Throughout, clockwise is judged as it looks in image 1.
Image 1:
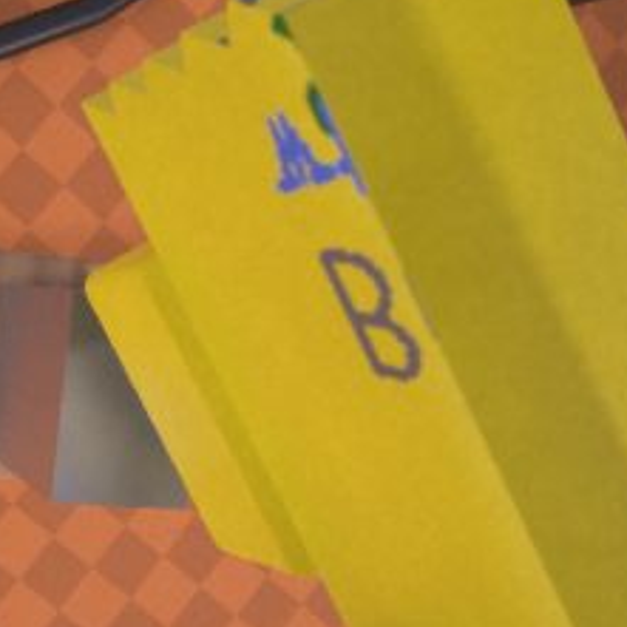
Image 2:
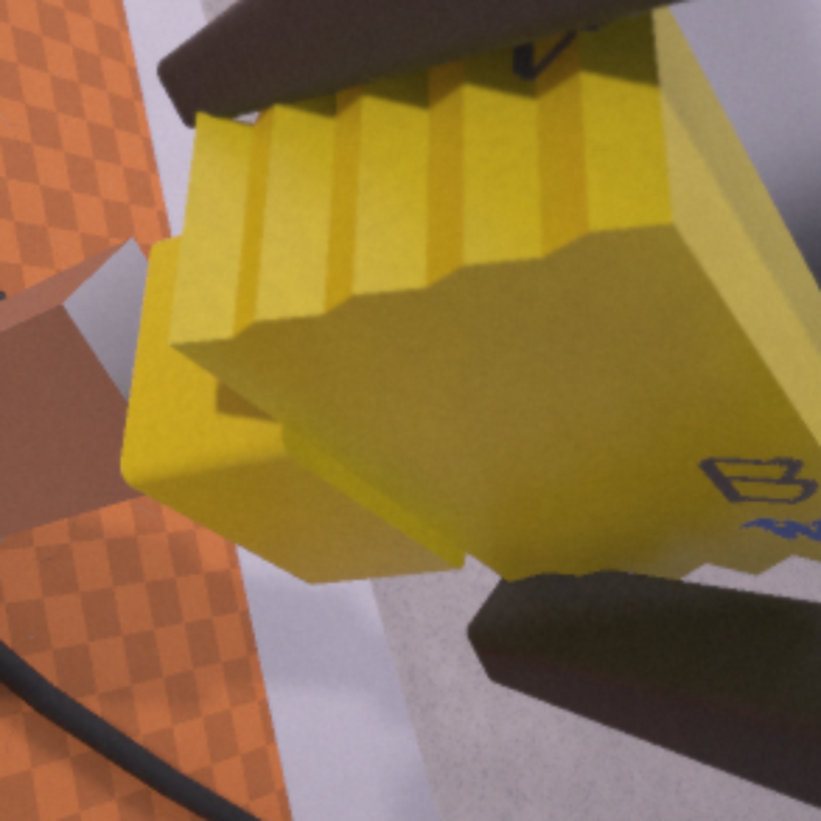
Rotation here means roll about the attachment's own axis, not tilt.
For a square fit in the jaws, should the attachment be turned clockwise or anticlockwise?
clockwise

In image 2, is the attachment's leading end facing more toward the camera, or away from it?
away

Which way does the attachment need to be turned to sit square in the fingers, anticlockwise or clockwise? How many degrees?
clockwise, 29°
